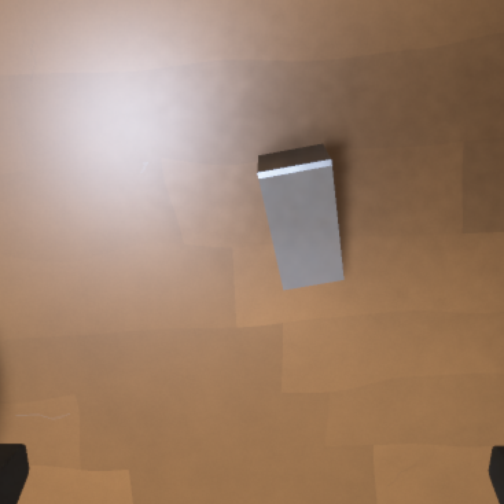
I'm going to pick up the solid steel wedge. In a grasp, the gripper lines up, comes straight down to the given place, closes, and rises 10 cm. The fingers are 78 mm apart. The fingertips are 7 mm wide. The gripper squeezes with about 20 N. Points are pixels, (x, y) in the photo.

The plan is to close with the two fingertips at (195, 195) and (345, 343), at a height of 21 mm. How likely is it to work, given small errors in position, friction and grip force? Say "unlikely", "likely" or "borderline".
unlikely
